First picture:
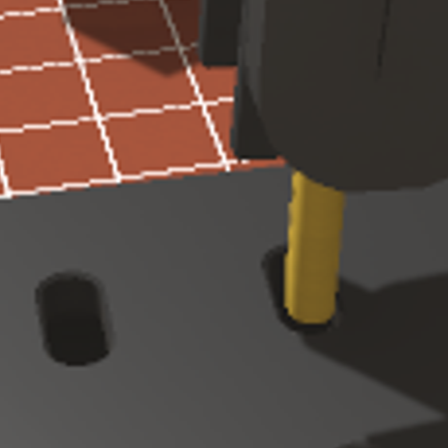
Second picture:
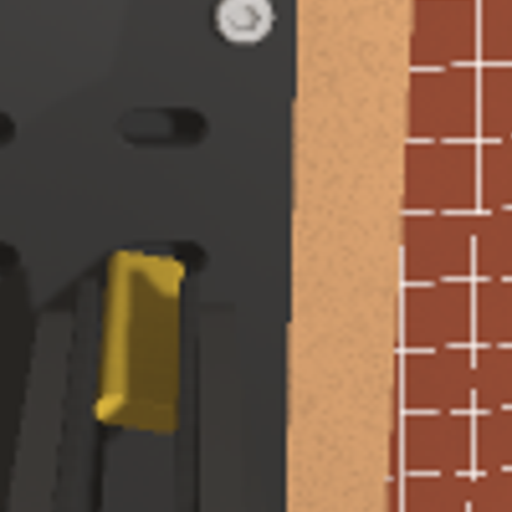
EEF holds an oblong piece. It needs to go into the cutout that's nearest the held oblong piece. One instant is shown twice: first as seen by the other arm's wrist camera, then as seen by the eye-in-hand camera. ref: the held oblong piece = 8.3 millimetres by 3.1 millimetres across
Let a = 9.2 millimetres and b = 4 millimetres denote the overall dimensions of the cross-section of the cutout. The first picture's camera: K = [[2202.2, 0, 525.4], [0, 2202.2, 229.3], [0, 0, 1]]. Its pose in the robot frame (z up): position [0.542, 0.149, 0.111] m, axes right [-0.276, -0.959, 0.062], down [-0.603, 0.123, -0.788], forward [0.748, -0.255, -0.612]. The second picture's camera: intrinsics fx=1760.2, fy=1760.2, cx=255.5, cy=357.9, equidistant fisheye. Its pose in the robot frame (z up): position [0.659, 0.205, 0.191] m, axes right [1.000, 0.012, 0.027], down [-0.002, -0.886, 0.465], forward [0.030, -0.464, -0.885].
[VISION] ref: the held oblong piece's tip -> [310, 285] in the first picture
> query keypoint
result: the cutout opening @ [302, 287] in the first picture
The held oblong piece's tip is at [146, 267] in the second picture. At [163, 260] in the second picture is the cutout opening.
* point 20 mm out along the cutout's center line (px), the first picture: [302, 38]
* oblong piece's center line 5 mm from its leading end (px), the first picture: [315, 225]
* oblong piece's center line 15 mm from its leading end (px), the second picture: [142, 338]
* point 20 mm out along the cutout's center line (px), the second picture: [159, 344]
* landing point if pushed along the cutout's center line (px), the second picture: [147, 261]
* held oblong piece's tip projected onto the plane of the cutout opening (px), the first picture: [310, 303]
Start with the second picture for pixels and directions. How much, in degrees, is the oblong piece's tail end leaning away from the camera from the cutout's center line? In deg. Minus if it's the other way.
+4
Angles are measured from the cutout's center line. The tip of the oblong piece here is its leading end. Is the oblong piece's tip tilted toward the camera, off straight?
Yes.
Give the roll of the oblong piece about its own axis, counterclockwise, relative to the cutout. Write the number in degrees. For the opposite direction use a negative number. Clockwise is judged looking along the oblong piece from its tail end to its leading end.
-11
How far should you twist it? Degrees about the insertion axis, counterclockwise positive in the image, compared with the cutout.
+11
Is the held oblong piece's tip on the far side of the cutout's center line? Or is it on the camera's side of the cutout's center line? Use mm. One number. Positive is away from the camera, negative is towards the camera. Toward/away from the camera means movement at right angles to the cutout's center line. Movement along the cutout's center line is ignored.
0
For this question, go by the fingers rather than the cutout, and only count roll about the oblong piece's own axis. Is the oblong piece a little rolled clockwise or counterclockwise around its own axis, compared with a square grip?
clockwise
